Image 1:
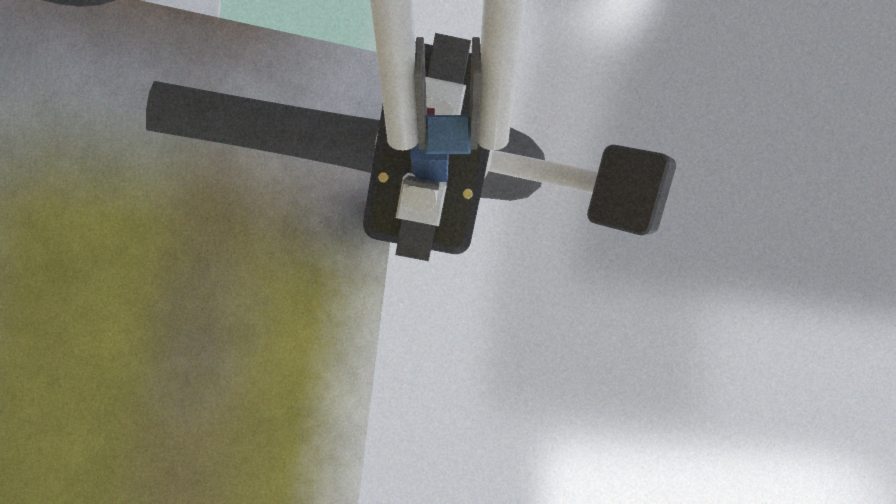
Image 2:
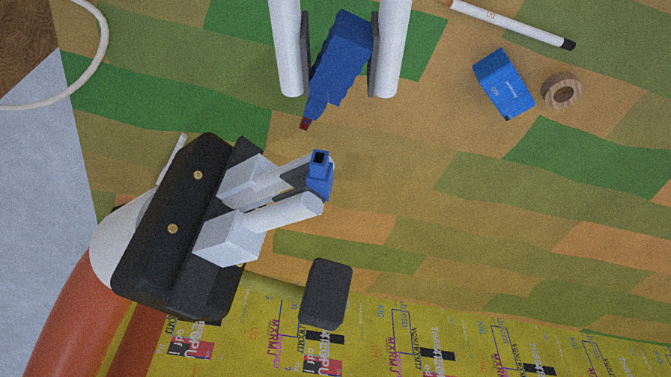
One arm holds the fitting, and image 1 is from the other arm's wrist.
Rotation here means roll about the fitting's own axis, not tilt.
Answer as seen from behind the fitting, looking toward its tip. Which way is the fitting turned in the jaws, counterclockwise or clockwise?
Clockwise

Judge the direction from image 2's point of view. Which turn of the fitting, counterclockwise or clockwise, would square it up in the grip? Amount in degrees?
10° counterclockwise
